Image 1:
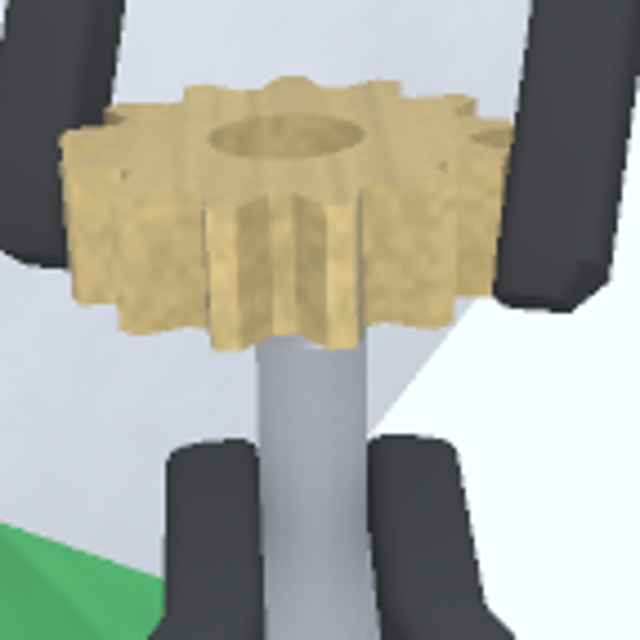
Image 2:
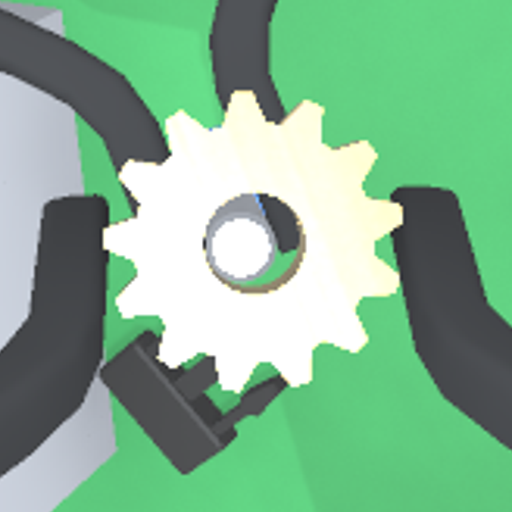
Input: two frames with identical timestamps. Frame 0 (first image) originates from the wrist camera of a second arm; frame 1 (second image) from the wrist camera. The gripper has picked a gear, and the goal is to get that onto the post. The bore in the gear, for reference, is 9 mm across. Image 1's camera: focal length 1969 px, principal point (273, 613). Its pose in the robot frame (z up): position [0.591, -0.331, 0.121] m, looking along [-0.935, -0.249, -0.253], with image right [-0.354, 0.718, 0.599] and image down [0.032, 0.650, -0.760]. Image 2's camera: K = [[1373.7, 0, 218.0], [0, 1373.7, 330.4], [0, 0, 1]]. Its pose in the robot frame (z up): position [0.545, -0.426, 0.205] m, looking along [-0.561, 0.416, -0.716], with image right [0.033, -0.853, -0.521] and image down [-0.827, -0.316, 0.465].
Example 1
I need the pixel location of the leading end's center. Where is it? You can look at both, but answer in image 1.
(290, 268)
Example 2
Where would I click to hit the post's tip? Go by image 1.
(311, 319)
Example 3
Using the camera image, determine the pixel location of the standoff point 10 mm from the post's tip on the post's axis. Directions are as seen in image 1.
(309, 156)
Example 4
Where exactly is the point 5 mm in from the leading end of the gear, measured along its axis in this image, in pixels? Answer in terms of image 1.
(287, 186)
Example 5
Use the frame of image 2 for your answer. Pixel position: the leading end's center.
(251, 238)
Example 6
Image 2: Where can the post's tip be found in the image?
(241, 248)
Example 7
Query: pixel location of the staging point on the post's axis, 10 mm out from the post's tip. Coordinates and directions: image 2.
(244, 261)
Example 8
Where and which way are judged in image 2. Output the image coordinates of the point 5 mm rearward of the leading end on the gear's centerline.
(253, 241)
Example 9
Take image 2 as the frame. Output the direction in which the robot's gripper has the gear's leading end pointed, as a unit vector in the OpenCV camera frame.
[-0.01, -0.13, 0.99]
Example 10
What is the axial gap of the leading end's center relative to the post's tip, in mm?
3.6
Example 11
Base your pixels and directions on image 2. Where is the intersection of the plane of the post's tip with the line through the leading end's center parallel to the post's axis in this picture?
(249, 233)
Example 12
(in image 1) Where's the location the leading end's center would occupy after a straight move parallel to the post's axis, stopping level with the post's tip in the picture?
(291, 325)
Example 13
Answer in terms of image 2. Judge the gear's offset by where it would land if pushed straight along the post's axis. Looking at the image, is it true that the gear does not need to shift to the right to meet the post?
Yes
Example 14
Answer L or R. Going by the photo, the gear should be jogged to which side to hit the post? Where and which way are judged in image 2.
L
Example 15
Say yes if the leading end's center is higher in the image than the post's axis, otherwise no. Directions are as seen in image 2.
Yes
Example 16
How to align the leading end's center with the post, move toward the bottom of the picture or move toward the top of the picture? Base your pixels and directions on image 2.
Down
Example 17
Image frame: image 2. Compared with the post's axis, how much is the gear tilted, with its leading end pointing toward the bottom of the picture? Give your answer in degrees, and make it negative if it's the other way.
+3
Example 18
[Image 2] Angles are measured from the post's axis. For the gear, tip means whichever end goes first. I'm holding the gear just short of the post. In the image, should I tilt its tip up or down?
Up
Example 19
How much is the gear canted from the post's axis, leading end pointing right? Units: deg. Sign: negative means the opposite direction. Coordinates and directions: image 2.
0
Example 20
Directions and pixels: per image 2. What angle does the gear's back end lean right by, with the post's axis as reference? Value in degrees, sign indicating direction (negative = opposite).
0
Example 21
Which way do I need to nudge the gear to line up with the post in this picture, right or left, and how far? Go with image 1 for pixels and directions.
Right, 1.2 mm
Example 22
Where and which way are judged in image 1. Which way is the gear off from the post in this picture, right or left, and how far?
Left, 1.2 mm
